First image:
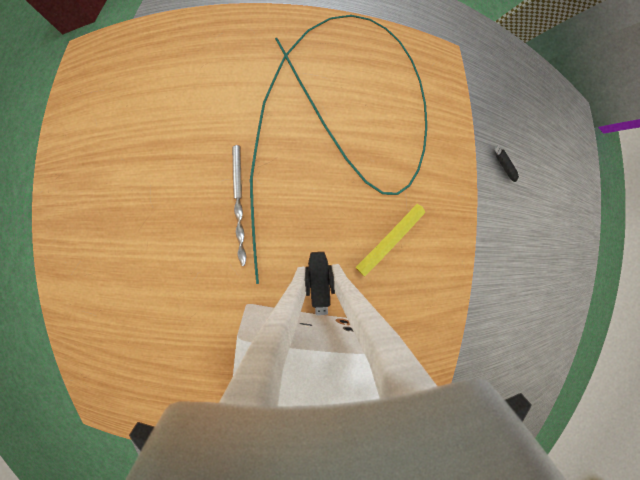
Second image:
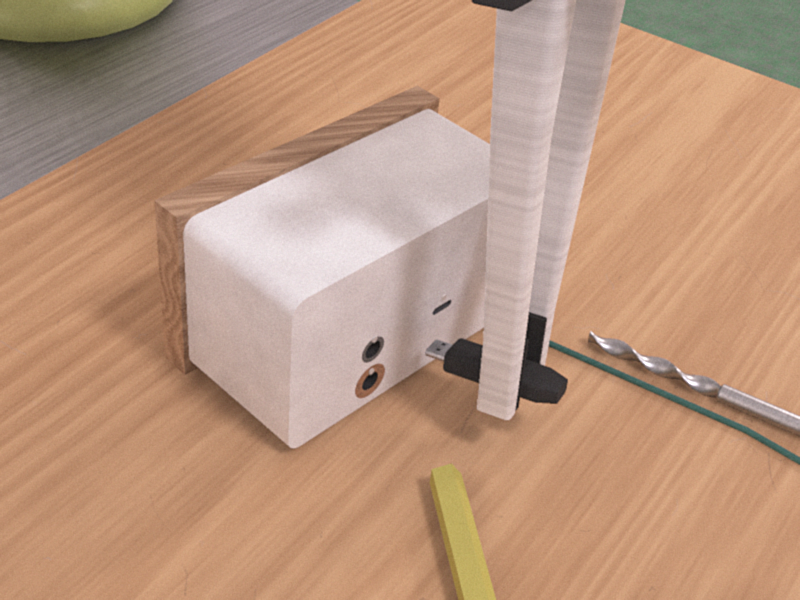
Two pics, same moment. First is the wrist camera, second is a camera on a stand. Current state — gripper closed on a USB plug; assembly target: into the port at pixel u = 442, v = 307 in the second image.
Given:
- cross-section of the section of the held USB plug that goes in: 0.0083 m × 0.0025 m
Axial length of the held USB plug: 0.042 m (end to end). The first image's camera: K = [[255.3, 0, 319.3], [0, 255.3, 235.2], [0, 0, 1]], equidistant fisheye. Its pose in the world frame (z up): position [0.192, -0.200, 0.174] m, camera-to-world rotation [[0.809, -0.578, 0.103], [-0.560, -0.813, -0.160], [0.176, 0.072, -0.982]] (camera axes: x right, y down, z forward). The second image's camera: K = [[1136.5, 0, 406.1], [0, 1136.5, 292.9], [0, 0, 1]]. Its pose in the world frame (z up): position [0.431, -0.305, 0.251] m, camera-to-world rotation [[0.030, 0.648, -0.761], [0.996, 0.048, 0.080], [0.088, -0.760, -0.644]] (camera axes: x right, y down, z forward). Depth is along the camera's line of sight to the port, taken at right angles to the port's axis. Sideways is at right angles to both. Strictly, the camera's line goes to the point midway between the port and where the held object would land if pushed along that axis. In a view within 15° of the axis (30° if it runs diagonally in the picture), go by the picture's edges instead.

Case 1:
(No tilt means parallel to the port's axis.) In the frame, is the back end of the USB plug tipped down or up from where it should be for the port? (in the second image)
up

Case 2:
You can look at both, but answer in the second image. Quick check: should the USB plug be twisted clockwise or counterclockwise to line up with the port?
counterclockwise

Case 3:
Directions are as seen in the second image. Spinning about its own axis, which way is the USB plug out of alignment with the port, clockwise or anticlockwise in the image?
It's out clockwise.

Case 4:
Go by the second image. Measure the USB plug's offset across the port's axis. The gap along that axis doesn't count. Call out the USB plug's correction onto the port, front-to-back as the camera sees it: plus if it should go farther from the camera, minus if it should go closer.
+2.5 mm

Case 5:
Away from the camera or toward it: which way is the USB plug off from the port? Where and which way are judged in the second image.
toward

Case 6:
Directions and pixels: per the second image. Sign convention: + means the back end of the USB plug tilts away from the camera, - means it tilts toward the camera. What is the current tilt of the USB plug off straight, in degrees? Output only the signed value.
+7

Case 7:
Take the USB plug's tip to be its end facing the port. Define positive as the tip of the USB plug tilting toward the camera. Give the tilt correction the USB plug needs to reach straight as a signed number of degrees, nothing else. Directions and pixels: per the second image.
-7
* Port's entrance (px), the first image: [305, 324]
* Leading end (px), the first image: [322, 314]
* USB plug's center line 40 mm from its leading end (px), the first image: [317, 256]
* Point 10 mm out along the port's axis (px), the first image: [308, 310]
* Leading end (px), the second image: [430, 347]
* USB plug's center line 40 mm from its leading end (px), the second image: [554, 388]
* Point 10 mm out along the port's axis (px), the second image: [465, 324]
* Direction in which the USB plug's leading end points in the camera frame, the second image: [-0.88, -0.28, 0.37]
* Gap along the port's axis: 6.1 mm
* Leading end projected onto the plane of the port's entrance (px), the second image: [416, 336]
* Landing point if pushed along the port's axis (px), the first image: [320, 322]

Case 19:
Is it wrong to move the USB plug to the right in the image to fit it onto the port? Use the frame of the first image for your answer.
Yes
